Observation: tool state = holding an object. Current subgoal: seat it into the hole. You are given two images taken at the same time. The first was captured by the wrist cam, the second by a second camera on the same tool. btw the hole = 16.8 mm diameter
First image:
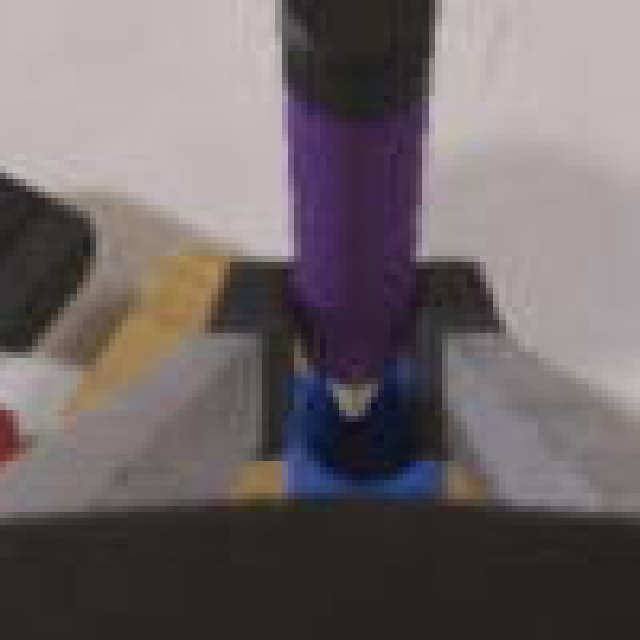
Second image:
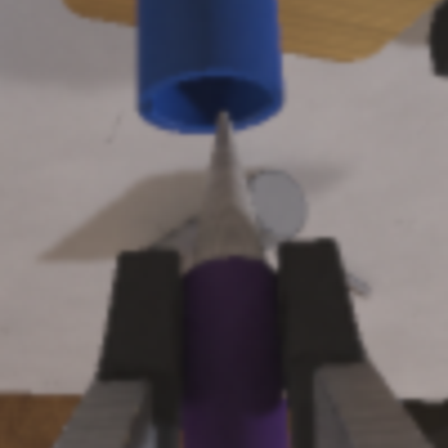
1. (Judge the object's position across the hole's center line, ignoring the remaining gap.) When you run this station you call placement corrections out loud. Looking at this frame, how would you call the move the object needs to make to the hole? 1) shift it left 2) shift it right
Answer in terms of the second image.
1
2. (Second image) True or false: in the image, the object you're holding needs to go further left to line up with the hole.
True
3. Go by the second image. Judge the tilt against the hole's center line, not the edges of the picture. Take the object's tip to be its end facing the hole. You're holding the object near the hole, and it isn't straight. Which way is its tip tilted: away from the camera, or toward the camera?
away
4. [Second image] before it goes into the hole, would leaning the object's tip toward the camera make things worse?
no
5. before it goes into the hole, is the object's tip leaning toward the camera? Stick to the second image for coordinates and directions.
no
